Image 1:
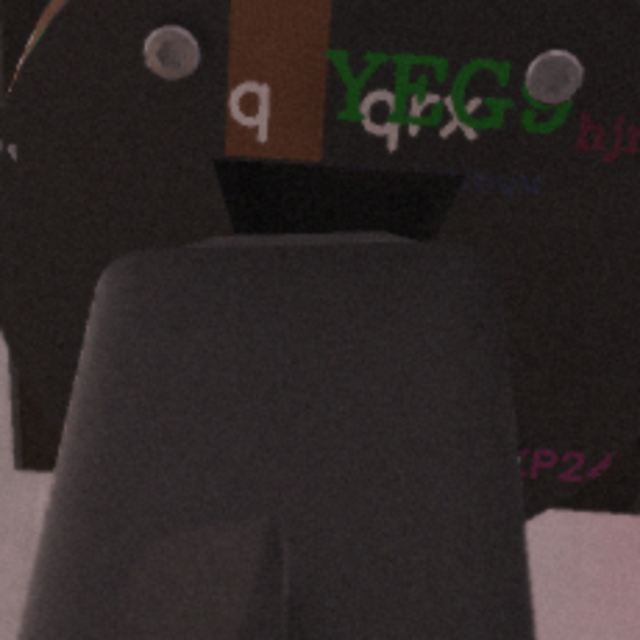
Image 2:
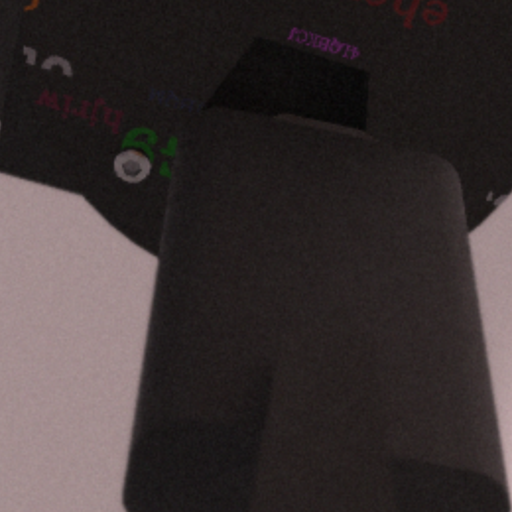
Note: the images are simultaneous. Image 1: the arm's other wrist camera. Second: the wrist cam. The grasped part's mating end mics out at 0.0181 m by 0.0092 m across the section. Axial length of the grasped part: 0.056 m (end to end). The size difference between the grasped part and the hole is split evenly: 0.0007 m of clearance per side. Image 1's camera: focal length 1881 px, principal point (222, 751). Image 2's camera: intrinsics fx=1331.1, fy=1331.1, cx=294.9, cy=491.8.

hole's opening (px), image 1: (333, 229)
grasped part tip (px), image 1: (300, 272)
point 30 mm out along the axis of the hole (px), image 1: (317, 433)
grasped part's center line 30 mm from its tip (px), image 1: (286, 496)
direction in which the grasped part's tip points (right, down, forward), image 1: [0.06, -0.67, 0.74]
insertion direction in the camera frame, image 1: [0.08, -0.67, 0.74]
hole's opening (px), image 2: (297, 96)
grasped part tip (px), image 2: (315, 148)
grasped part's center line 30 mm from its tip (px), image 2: (316, 308)
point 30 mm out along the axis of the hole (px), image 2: (301, 243)
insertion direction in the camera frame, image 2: [-0.01, -0.69, 0.73]
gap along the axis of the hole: 0.89 cm
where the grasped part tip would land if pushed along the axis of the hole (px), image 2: (314, 108)
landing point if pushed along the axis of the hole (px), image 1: (306, 218)
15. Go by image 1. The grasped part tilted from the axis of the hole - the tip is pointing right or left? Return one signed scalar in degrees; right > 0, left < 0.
-1
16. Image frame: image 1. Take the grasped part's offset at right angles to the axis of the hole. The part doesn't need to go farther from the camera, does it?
Yes, it does.
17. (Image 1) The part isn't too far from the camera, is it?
No, it isn't.
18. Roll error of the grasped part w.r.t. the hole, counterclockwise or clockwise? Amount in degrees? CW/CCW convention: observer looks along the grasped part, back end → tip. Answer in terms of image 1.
counterclockwise, 5 degrees
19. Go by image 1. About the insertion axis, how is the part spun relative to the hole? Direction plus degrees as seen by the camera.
CCW 5°
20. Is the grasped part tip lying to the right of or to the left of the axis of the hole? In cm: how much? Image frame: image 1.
left, 0.22 cm
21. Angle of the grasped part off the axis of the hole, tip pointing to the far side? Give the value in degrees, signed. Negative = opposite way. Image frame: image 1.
0
